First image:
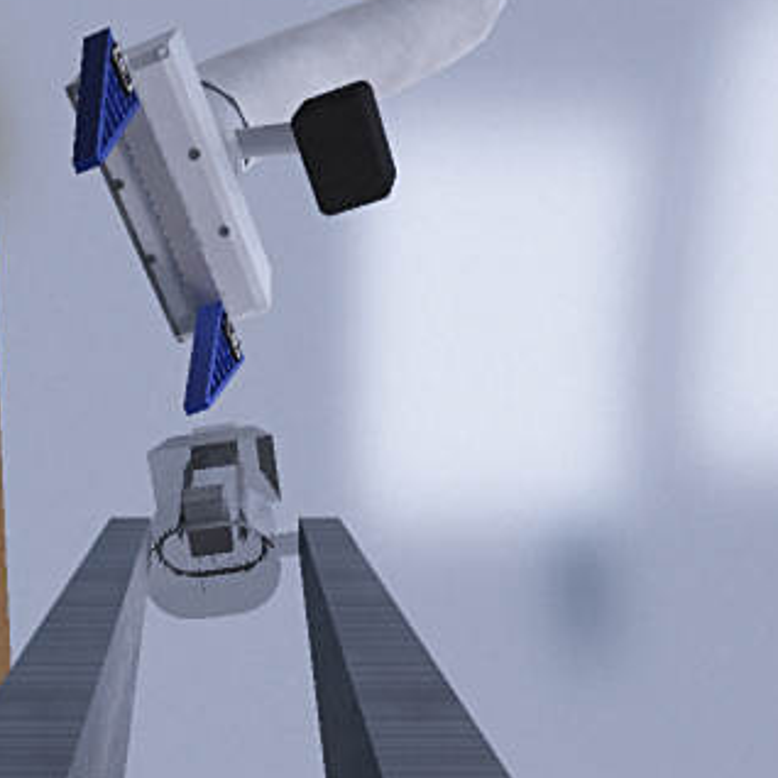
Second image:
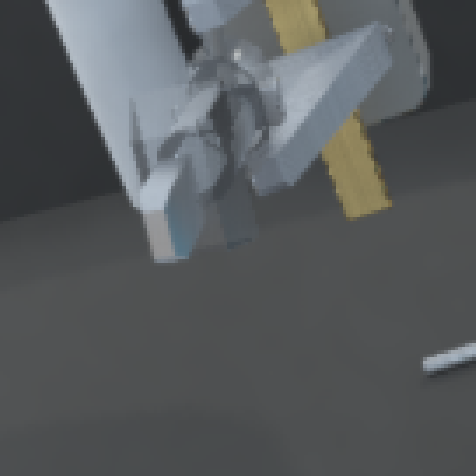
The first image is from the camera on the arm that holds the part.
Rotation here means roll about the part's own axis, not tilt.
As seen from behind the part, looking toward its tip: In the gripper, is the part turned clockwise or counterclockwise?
Counterclockwise
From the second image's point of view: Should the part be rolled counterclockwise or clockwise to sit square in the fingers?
Counterclockwise
